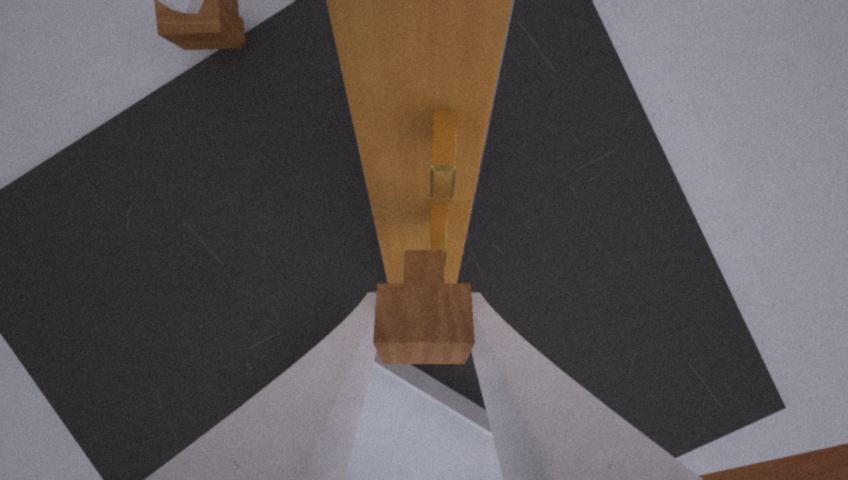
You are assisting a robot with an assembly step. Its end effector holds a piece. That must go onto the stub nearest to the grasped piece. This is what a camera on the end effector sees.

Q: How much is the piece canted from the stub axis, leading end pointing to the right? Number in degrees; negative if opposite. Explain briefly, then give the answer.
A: Leading end at (423, 262)
30 mm back along its center line: (423, 331)
If it were straight, that would be at (419, 331)
The difference has a component of 4.2 px to the right
At about 2.56 px/mm, that's 4.2 / 2.56 = 1.6 mm
Its rear end leans asin(1.6 / 30) = 3° that way, so its leading end points to the left
Answer: -3
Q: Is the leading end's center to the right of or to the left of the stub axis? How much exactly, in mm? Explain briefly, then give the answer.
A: Leading end at (423, 262), stub at (437, 261)
Gap along the axis ≈ 0.6 mm
Pushed straight on, it lands at (424, 261)
Its miss has a component of 12.9 px to the left
Scale that way ≈ 2.32 px/mm
Offset = 12.9 / 2.32 = 5.6 mm
Answer: 5.6 mm left
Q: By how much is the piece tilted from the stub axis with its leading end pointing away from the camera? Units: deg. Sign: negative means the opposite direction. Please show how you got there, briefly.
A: Leading end at (423, 262)
30 mm back along its center line: (423, 331)
If it were straight, that would be at (419, 331)
The difference has a component of 0.0 px further from the camera
At about 0.72 px/mm, that's 0.0 / 0.72 = 0.0 mm
Its rear end leans asin(0.0 / 30) = 0° that way
Answer: 0
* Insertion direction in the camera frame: [0.05, -0.86, 0.50]
